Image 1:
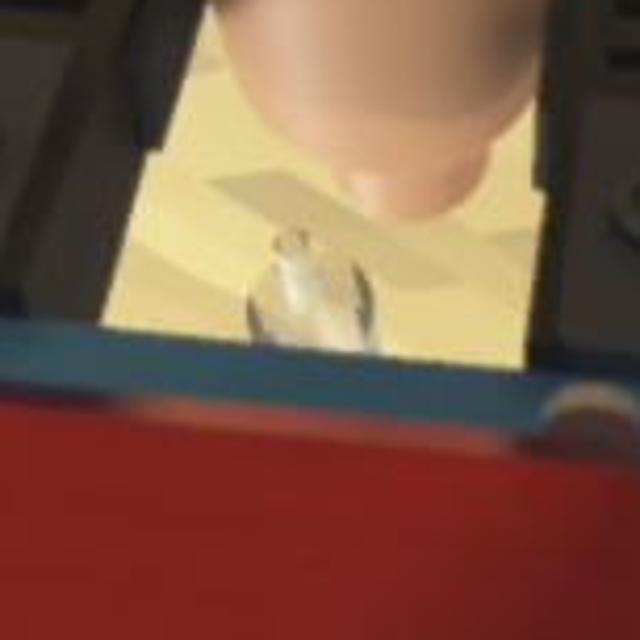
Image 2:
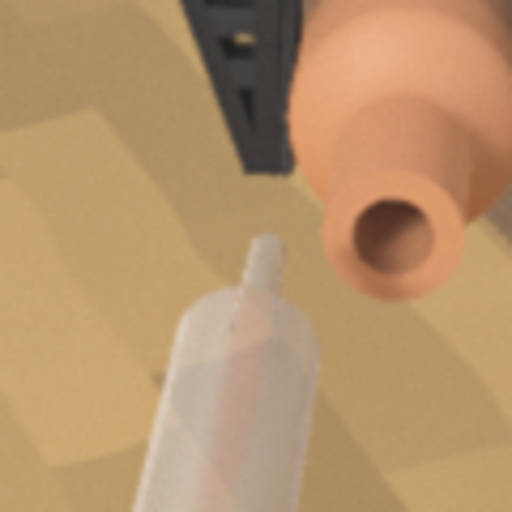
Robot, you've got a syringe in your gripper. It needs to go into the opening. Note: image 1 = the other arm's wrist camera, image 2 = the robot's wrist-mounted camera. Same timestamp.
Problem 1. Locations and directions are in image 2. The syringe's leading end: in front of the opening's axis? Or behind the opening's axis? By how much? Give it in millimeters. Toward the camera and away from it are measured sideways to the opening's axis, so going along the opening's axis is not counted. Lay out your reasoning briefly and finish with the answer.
Image 2: leading end at (268, 248), opening at (393, 237)
Image 1: leading end at (290, 243), opening at (409, 147)
Let g be the gap along the axis, d the offset away from image 2's camera, and s the offset to the right in image 2
s ≈ -10.5 mm
In image 2 it looks 2.3 mm out along the axis: 0.5 g + 0.87 d + 0.05 s = 2.3
In image 1 it looks 6.5 mm out along the axis: 0.43 g - 0.9 d + 0.12 s = 6.5
Solving: g = 11.3 mm, d = -3.2 mm
Answer: 3.2 mm in front
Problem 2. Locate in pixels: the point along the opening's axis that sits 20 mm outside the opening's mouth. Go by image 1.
(423, 244)
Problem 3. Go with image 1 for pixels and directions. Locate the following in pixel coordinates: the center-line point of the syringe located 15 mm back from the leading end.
(310, 307)
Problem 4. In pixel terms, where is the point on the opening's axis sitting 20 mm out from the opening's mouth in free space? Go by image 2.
(376, 363)
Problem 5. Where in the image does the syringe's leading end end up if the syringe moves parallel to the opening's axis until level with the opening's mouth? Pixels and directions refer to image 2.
(282, 181)
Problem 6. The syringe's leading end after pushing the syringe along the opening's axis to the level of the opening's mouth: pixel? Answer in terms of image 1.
(274, 187)
